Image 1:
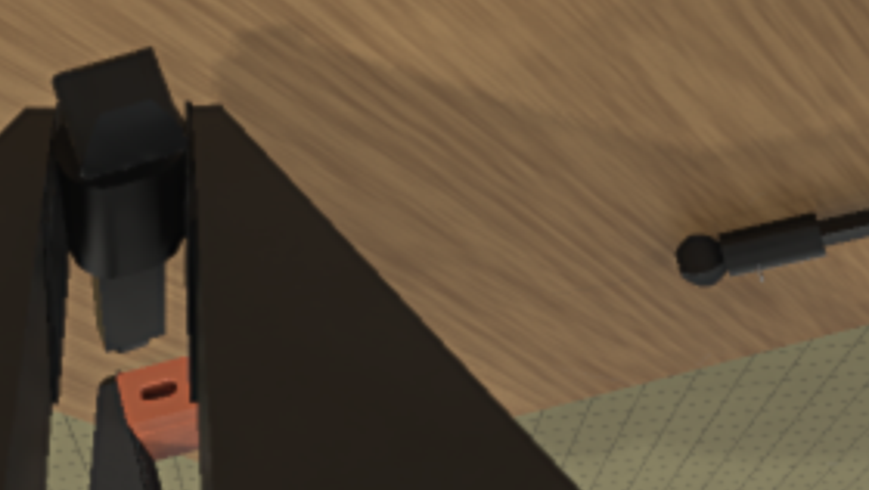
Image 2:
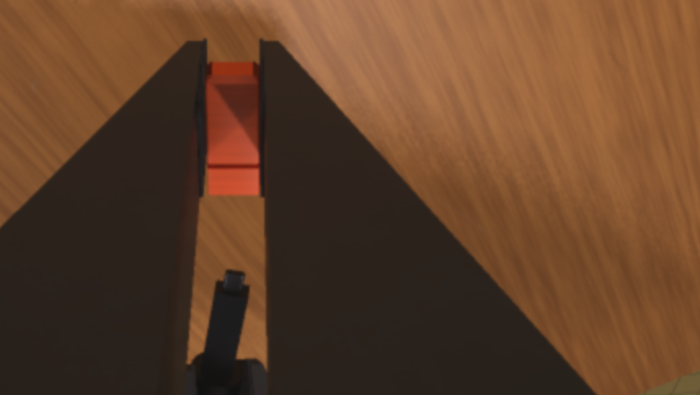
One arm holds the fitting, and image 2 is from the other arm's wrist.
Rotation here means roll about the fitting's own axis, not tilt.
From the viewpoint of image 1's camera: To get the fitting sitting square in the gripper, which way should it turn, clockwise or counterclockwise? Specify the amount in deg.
Clockwise, 18°

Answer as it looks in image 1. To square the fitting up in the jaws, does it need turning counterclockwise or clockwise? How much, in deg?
Clockwise, 18°
